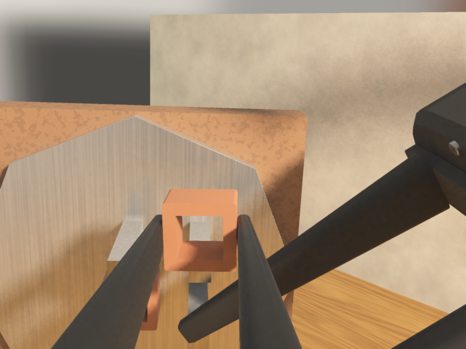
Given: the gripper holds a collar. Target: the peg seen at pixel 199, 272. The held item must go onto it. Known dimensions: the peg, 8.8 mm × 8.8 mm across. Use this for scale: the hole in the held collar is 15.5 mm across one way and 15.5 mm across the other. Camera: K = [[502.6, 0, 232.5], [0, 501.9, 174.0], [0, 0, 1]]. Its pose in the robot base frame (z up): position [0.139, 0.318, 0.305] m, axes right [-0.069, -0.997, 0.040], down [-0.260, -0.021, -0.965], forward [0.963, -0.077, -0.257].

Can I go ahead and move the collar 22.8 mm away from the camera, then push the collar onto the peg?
No. Tilt the collar's back end 6° right, pivoting on its leading end. Turn it 2° clockwise, as seen from its back end. Then make that move, and slide it straight on.
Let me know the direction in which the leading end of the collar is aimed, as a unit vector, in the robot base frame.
[0.99, -0.10, 0.02]
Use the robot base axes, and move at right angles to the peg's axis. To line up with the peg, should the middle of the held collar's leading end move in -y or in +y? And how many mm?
+y, 0.9 mm
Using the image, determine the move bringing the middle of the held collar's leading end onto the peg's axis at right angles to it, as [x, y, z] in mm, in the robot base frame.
[0.0, 0.9, -22.8]
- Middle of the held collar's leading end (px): (203, 220)
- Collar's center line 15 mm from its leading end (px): (199, 237)
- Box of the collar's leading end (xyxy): [169, 188, 237, 252]
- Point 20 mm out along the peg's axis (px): (200, 298)
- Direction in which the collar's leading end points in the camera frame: [0.03, -0.27, 0.96]
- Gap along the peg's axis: 5.4 mm
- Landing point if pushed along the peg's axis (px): (203, 215)
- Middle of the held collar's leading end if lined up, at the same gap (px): (200, 278)
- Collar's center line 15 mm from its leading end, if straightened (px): (204, 236)
